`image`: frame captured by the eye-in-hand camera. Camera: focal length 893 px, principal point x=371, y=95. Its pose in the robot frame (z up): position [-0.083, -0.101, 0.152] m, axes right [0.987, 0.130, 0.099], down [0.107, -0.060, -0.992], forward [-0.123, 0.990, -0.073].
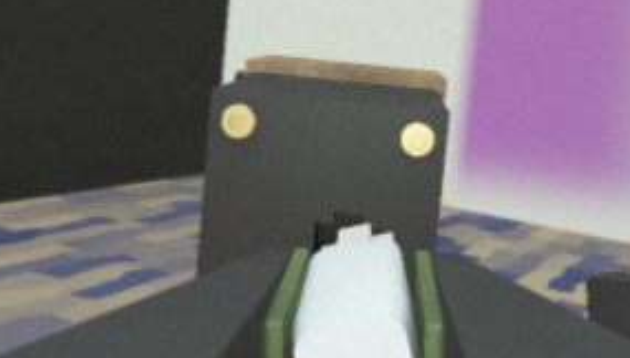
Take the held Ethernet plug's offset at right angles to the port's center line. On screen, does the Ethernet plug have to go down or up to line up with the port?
Down
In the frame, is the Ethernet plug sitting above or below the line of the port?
Above
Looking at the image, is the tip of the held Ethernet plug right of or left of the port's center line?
Right
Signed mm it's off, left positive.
-3.2 mm
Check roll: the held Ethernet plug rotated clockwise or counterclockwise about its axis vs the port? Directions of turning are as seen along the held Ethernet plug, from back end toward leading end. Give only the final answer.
Counterclockwise
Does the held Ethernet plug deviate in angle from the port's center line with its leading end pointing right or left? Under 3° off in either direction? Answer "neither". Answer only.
neither
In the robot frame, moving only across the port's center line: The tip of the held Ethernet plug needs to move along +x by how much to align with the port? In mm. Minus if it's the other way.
-3.0
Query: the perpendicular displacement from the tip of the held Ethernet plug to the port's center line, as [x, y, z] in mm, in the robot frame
[-3.0, -0.3, -2.4]
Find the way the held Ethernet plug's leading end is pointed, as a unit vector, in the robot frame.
[-0.13, 0.99, 0.01]
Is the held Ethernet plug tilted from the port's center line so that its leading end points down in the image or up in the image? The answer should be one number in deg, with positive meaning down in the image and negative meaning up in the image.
0
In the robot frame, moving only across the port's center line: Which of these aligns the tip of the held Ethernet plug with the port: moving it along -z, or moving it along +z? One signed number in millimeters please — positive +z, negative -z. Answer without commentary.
-2.4
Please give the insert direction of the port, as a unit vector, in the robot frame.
[-0.11, 0.99, 0.00]
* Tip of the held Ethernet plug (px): x=361, y=258
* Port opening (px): x=346, y=244
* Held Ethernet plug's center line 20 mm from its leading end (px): x=360, y=296
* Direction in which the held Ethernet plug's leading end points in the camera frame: [0.00, -0.08, 1.00]
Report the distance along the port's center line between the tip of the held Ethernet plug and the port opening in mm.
Hard to tell when looking along the axis: probably 10 to 28 mm. A look from the side would help.
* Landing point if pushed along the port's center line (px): x=364, y=233
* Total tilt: 1°
